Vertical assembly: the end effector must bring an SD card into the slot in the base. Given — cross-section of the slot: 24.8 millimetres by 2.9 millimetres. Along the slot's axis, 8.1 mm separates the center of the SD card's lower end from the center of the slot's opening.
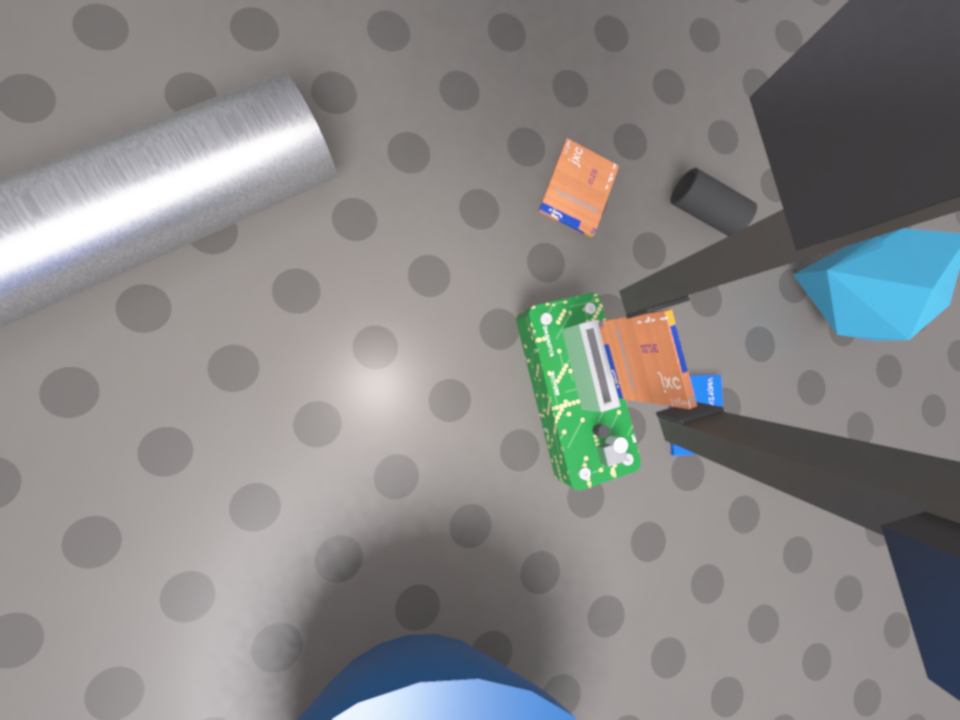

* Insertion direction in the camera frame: [-0.22, 0.06, 0.97]
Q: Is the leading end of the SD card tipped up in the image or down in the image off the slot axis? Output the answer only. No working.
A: Up
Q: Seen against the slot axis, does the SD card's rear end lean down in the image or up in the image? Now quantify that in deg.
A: Down, 3 degrees
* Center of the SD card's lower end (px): (610, 359)
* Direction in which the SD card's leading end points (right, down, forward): [-0.24, 0.00, 0.97]
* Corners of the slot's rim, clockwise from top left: (586, 329), (594, 327), (612, 401), (605, 404)
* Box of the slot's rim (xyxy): [586, 327, 612, 404]
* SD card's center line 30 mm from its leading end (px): (675, 359)
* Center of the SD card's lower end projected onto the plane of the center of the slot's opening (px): (597, 360)
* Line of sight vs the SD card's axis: 30 degrees
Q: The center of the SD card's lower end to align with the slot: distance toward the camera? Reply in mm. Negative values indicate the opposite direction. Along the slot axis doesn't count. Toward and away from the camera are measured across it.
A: -0.5
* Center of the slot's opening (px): (599, 365)
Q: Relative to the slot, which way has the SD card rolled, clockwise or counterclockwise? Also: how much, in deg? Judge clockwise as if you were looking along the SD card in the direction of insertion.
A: Counterclockwise, 3 degrees
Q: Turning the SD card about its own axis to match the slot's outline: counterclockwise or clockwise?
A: Clockwise
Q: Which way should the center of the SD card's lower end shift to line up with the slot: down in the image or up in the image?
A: Down
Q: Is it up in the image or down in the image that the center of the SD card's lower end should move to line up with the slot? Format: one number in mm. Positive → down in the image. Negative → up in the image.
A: 1.5
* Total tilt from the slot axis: 3 degrees
